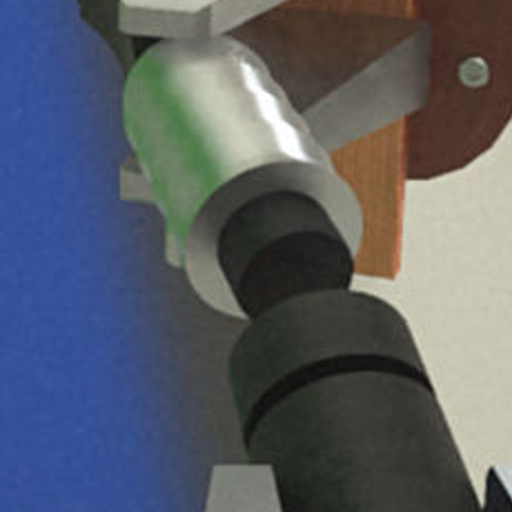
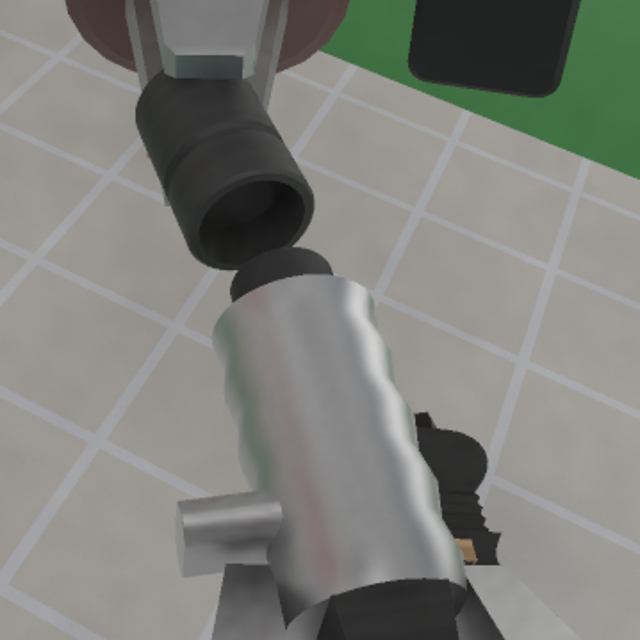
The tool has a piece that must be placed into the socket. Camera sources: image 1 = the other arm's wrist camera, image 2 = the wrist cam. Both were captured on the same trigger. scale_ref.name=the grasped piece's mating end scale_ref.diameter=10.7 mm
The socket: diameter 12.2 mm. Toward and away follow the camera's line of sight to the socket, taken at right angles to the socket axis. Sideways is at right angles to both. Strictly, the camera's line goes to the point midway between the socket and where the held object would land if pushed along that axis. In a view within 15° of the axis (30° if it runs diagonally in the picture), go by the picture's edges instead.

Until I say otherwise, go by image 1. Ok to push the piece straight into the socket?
No. Swing the piece's tail end 7° right and 5° toward the camera, pivoting on its leading end. Then slide it straight in.
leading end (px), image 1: (296, 281)
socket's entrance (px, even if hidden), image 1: (319, 355)
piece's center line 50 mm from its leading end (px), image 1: (163, 42)
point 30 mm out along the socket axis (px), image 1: (249, 137)
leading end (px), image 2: (279, 279)
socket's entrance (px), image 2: (252, 223)
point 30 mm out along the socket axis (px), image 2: (361, 441)
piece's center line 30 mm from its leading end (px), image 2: (356, 549)
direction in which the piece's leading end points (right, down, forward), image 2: [-0.15, -0.76, 0.64]
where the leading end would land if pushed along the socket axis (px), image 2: (251, 223)
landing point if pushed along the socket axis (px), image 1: (320, 356)
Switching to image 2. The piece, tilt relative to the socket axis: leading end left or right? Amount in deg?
right, 9°
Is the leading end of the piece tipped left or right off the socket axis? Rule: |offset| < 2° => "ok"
right
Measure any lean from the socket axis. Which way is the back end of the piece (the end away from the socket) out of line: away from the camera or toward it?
Away from the camera
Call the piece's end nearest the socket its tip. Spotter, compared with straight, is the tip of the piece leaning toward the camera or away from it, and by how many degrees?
Toward the camera, 2°
